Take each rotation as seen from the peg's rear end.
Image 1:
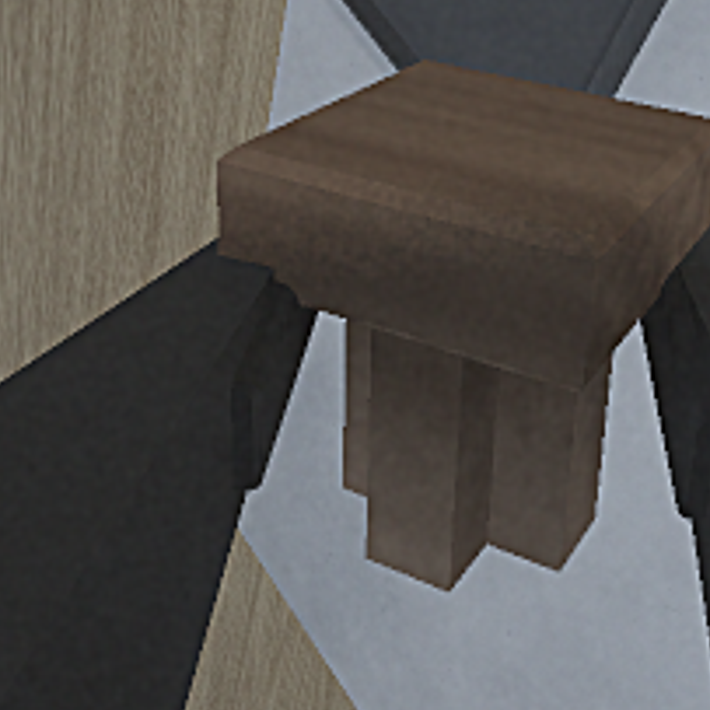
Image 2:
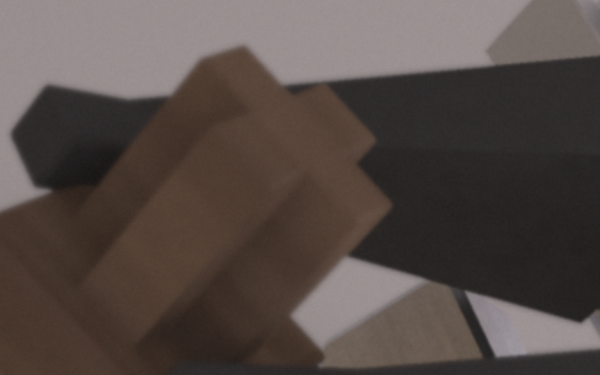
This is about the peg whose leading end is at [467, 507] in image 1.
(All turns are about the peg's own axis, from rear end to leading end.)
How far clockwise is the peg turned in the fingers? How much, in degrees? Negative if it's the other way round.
25
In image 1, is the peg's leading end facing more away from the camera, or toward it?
away
